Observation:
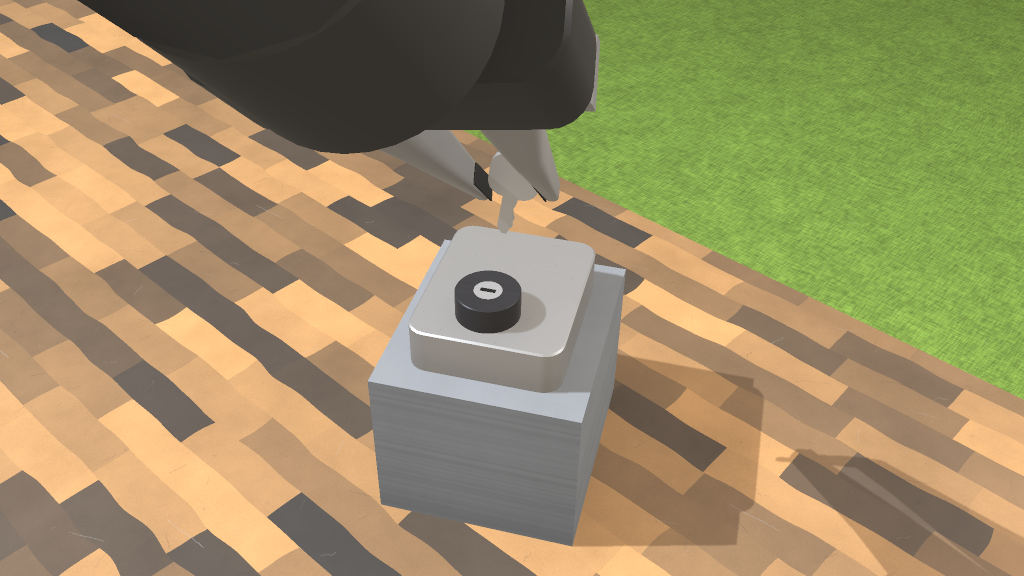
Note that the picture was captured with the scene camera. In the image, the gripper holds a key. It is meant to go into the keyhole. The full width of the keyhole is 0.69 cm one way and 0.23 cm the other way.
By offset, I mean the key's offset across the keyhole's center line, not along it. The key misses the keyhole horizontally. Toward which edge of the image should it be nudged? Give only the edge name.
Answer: left
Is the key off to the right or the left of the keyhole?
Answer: It's off to the right.
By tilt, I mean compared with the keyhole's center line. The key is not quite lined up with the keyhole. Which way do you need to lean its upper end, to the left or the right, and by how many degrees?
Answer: To the left, 8°
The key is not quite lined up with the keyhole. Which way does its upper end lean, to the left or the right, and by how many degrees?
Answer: To the right, 8°
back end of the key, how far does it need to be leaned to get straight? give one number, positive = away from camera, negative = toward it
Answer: +5°
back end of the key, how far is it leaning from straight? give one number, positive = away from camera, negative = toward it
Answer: -5°
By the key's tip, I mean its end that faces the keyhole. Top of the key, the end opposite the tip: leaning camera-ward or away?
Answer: Camera-ward
